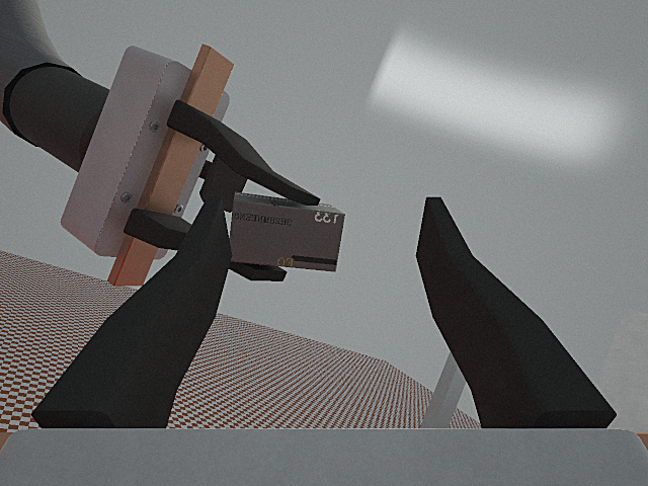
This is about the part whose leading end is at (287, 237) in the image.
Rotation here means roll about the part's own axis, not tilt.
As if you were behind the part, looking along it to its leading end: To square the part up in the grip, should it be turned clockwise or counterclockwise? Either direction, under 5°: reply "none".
Counterclockwise
